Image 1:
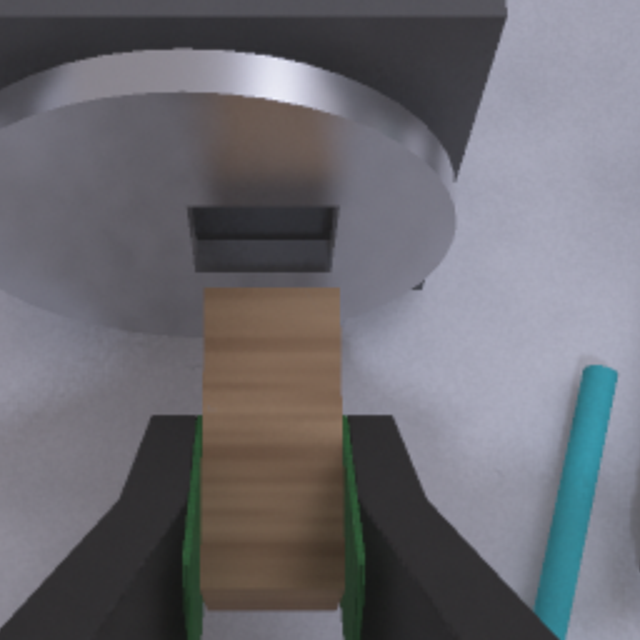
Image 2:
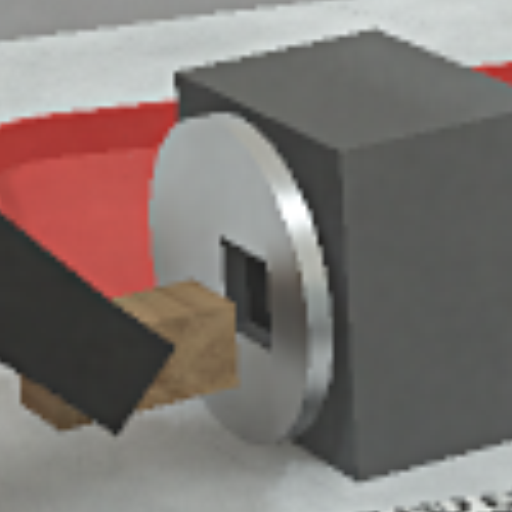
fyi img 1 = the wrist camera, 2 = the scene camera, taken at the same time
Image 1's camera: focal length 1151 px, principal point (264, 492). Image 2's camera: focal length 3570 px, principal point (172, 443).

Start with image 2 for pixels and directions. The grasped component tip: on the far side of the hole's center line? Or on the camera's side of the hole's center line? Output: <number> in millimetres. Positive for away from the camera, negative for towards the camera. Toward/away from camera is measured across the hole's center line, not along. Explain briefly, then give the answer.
Image 2: tip at (216, 332), hole at (246, 294)
Image 1: tip at (271, 314), hole at (263, 241)
Let g be the gap along the axis, d the offset away from image 2's camera, and s the offset downward in image 2
s ≈ 5.7 mm
In image 2 it looks 7.4 mm out along the axis: 0.9 g + 0.43 d = 7.4
In image 1 it looks 1.1 mm across the axis (right is positive): -0.92 d + 0.38 s = 1.1
Solving: g = 7.7 mm, d = 1.2 mm
So: +1.2
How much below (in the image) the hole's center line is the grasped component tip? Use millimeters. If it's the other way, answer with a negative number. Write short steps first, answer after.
Tip at (216, 332), hole at (246, 294)
Gap along the axis ≈ 7.7 mm
Pushed straight in, it lands at (251, 323)
Its miss has a component of 29.4 px down in the image
Scale that way ≈ 5.16 px/mm
Offset = 29.4 / 5.16 = 5.7 mm
So: +5.7
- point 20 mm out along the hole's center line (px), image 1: (263, 387)
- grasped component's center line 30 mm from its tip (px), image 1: (272, 534)
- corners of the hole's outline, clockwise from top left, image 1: (186, 206), (339, 205), (331, 272), (195, 272)
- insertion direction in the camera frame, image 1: [0.00, -0.97, 0.25]
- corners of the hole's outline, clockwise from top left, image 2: (220, 236), (266, 261), (272, 353), (226, 325)
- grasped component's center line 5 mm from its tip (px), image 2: (193, 337)
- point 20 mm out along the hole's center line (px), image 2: (154, 316)
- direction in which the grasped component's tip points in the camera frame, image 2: [0.89, -0.23, 0.40]
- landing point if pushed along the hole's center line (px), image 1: (271, 261)
